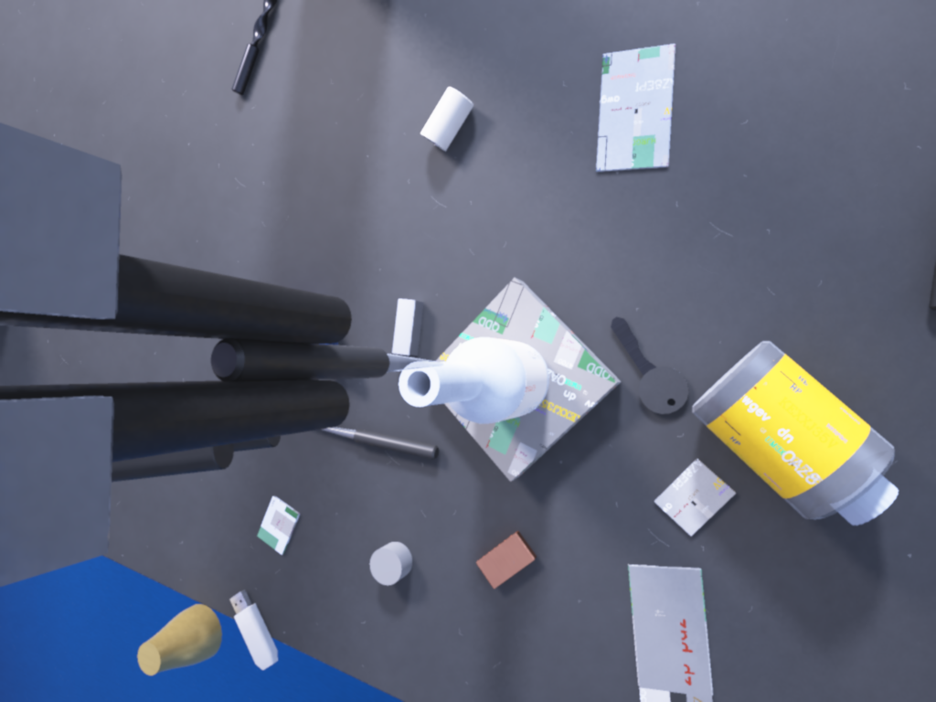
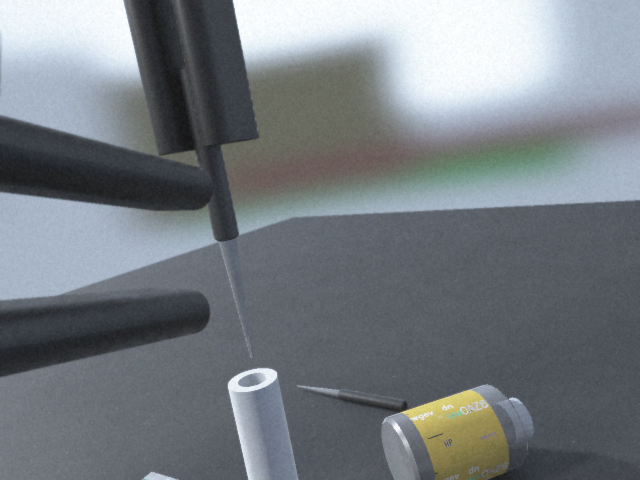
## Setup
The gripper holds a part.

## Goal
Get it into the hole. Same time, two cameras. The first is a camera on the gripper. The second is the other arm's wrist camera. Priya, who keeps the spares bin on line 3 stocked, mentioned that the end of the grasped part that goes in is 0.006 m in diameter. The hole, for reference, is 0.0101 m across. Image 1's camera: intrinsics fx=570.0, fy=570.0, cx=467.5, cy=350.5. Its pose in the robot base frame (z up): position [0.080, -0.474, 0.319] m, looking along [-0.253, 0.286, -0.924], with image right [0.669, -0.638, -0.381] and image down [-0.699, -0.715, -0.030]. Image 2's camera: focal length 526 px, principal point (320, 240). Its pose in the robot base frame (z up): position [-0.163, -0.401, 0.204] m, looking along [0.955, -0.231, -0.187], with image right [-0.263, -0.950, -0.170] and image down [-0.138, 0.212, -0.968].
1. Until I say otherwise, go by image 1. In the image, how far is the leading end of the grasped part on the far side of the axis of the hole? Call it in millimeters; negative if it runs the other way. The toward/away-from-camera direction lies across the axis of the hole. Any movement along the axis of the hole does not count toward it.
-11
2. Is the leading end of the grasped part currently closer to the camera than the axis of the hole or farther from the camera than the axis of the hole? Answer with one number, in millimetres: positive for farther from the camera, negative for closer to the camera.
-11
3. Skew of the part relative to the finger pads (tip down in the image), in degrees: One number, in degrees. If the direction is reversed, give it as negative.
0.0
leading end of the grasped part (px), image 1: (442, 364)
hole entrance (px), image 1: (418, 383)
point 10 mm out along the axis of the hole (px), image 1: (406, 384)
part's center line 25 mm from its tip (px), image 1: (409, 363)
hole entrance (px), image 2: (252, 379)
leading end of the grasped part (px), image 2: (252, 357)
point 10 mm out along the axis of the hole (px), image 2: (246, 352)
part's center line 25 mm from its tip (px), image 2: (238, 291)
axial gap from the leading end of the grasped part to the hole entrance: 3 mm
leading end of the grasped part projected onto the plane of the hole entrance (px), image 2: (253, 364)
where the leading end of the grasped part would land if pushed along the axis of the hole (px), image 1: (445, 364)
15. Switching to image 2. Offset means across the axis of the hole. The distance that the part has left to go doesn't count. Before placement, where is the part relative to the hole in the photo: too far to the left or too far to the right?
It's too far to the right.
